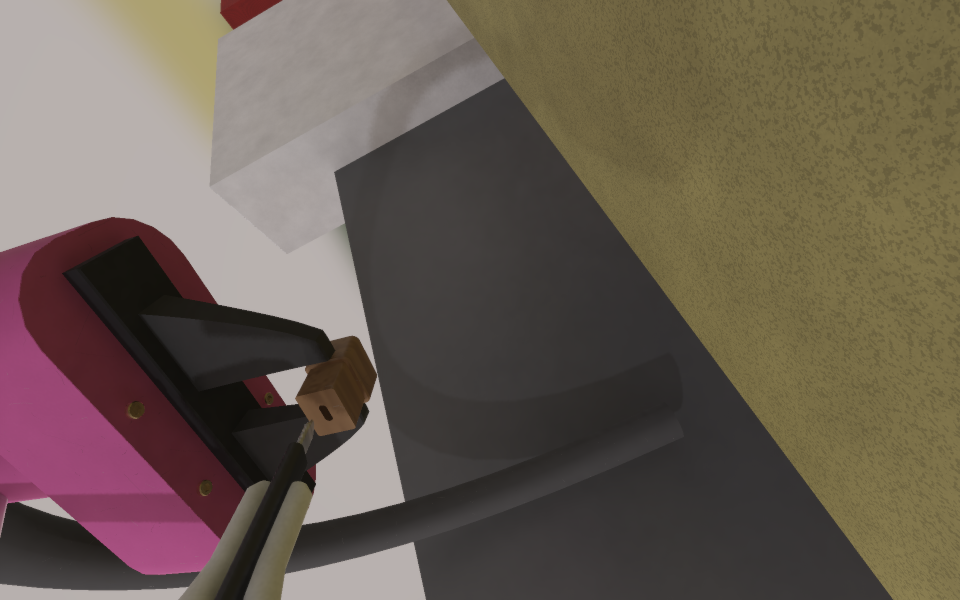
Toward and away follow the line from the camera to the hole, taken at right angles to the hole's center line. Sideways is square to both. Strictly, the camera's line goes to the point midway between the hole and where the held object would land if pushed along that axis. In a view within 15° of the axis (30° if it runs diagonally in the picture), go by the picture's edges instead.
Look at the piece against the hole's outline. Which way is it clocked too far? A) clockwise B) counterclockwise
A
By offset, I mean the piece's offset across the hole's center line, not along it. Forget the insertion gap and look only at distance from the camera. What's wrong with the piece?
Too close to the camera.
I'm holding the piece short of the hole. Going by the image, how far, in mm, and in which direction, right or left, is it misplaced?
2.2 mm, left
